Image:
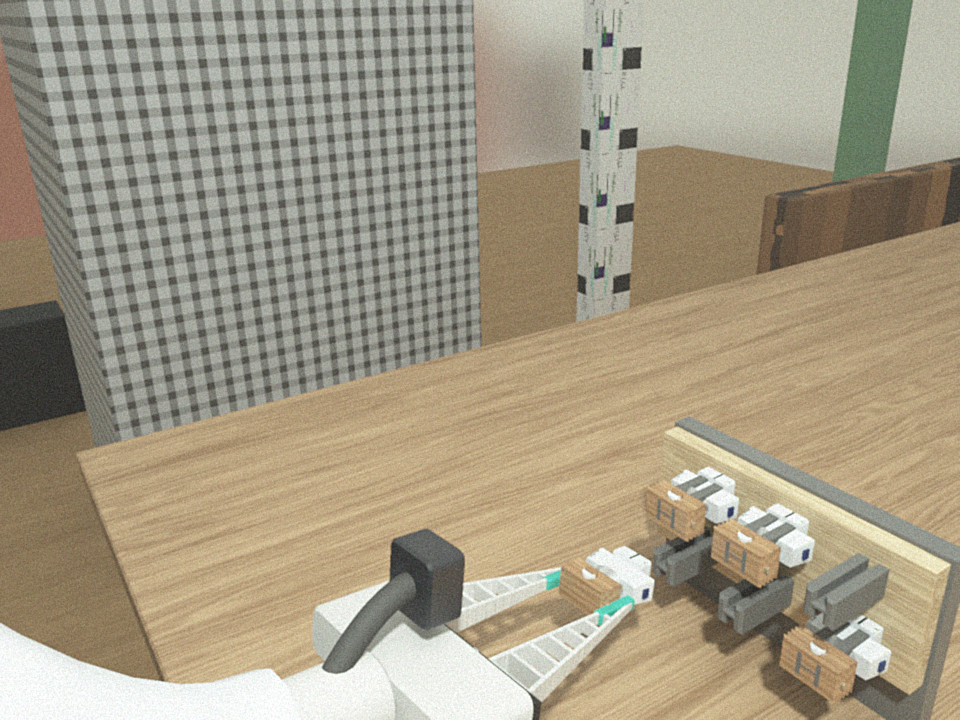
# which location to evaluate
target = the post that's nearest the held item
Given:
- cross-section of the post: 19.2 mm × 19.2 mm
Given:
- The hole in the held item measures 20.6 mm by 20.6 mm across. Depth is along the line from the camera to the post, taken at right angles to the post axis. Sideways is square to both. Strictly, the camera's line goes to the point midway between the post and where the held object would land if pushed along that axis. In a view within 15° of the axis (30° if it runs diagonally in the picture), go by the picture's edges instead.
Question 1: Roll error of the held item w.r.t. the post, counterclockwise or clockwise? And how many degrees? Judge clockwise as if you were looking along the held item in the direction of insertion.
Counterclockwise, 1°
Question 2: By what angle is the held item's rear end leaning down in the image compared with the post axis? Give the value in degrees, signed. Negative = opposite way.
-2
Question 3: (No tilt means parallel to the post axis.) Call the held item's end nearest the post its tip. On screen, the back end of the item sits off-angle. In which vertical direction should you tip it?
Down
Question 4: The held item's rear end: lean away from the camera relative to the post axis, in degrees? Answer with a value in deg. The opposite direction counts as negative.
-8
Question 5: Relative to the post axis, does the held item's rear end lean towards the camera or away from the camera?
Towards
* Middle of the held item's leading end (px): [635, 569]
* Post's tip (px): [661, 568]
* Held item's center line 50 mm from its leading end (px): [580, 592]
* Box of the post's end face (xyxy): [652, 554, 670, 582]
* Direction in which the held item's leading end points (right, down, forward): [0.79, -0.14, 0.60]
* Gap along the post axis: 20.4 mm
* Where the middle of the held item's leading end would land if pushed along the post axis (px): [657, 558]
